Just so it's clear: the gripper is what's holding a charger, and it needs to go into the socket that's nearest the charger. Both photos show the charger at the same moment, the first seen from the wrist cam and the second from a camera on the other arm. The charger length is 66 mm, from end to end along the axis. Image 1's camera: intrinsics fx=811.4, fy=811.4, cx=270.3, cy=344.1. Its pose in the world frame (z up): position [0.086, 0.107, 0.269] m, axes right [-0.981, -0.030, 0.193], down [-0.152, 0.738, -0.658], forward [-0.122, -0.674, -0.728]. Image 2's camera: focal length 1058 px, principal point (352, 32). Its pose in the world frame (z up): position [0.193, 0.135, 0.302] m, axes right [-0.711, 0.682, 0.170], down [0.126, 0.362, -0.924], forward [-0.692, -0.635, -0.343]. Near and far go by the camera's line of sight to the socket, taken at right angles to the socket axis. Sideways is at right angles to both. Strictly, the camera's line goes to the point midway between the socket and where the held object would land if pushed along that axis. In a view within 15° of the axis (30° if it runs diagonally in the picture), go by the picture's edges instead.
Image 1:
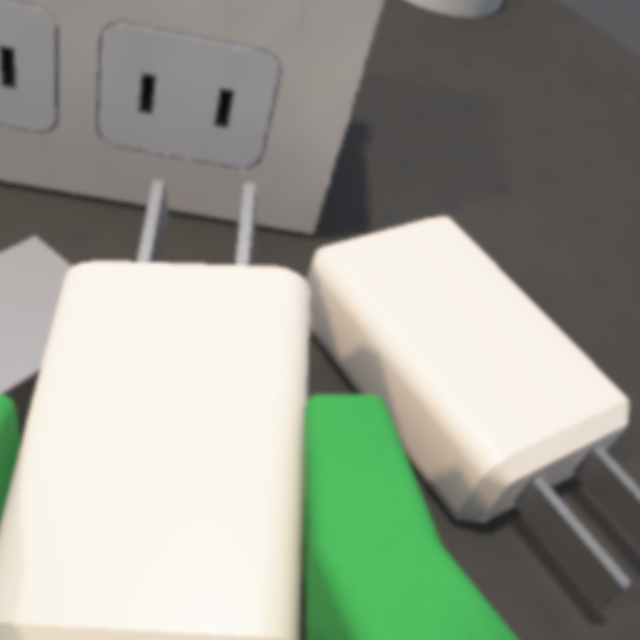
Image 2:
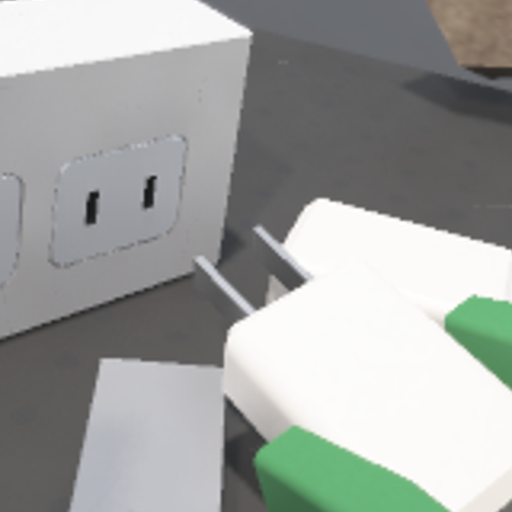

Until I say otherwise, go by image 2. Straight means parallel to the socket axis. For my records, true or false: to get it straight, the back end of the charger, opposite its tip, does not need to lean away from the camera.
True
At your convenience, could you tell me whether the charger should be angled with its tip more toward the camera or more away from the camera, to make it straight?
Away
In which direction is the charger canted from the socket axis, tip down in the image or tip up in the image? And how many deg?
Up, 5°
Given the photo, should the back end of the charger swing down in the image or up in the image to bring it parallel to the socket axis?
Up
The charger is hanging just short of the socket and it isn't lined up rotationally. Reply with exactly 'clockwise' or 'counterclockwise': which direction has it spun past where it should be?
counterclockwise
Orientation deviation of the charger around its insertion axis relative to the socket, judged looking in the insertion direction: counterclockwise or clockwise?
counterclockwise
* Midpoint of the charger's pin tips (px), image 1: (206, 196)
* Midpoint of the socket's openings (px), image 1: (185, 101)
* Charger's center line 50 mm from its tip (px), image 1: (159, 526)
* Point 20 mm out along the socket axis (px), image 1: (172, 173)
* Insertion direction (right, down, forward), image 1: [0.03, -0.74, 0.67]
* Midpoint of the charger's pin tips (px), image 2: (225, 253)
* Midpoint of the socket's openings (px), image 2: (121, 200)
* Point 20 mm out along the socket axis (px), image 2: (182, 252)
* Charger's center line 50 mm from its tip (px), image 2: (421, 449)
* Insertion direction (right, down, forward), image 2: [-0.68, -0.36, 0.64]
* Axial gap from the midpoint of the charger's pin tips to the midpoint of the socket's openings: 25.5 mm
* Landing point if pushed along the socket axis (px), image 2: (145, 188)
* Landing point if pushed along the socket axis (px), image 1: (219, 100)
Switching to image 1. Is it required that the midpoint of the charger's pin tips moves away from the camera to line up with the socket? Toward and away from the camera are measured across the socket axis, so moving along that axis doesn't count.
Yes
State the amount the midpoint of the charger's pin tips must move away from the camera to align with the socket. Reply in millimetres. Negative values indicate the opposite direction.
1.3
